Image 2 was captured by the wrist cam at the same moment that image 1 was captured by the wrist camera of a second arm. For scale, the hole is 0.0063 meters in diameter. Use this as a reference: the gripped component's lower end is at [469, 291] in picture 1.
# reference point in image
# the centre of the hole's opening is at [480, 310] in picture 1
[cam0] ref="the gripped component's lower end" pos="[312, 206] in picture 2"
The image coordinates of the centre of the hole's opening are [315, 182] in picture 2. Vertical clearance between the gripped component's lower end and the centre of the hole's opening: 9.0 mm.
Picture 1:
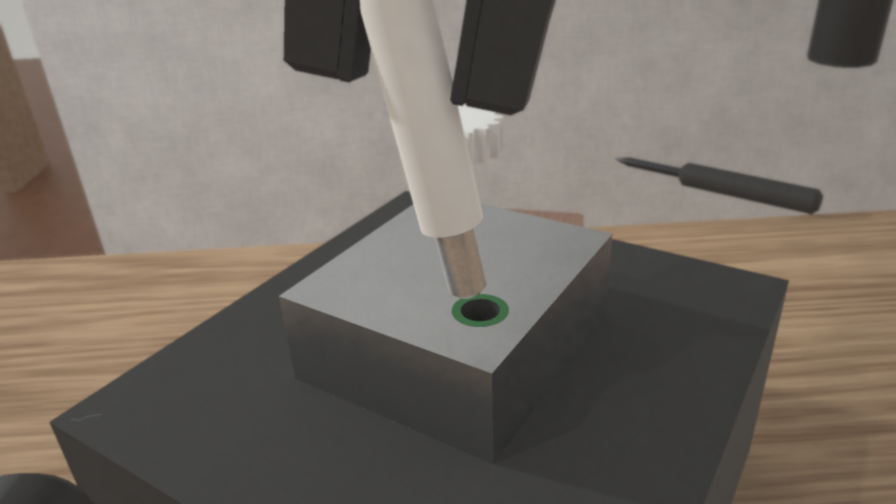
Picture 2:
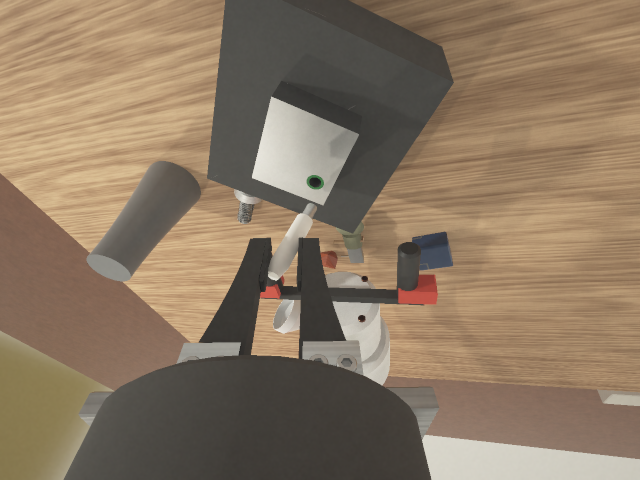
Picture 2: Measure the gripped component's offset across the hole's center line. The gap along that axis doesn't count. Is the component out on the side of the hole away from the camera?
Yes
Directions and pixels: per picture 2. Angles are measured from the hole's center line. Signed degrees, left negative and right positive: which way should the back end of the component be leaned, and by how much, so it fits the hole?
+10°
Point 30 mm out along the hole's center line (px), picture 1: [475, 128]
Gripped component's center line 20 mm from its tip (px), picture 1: [436, 160]
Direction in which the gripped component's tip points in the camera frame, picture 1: [0.22, 0.87, 0.45]
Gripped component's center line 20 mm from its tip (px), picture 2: [297, 232]
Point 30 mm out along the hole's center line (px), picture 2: [303, 222]
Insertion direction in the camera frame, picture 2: [0.16, -0.72, 0.67]
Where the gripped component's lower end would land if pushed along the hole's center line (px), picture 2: [315, 195]
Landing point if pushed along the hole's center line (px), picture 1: [470, 342]
